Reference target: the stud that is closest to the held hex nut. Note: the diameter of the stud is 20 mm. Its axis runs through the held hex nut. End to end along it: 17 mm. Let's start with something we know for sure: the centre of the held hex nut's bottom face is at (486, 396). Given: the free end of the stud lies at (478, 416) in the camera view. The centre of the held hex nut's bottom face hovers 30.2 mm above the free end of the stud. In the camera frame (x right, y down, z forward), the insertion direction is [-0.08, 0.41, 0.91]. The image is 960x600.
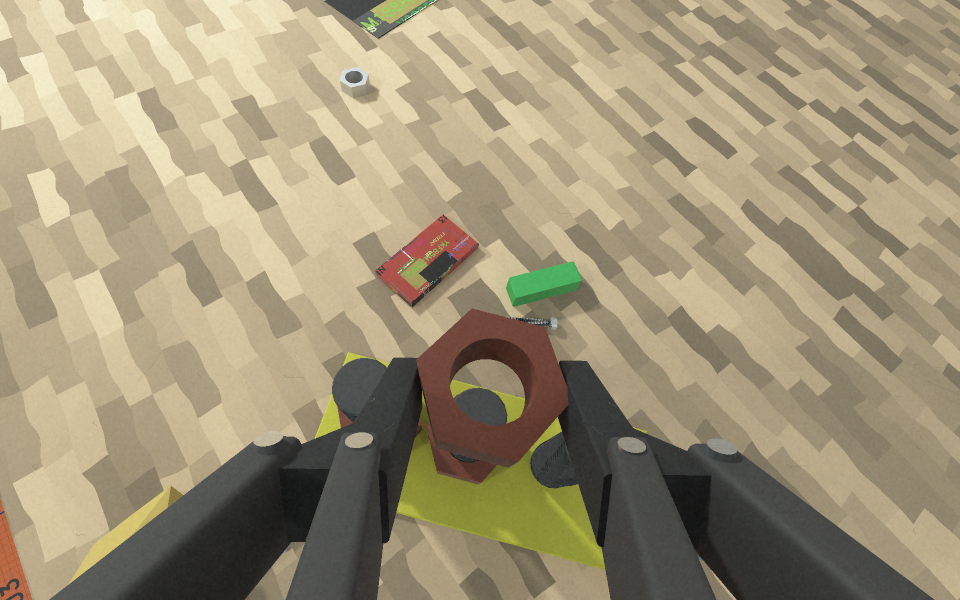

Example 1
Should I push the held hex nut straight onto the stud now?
Yes. It's lined up and straight, so push it straight on.
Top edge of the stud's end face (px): (478, 388)
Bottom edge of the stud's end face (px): (477, 445)
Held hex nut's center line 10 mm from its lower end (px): (490, 387)
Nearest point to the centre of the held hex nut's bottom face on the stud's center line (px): (487, 396)
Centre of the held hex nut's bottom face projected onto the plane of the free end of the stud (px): (477, 416)
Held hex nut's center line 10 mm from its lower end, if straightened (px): (490, 387)
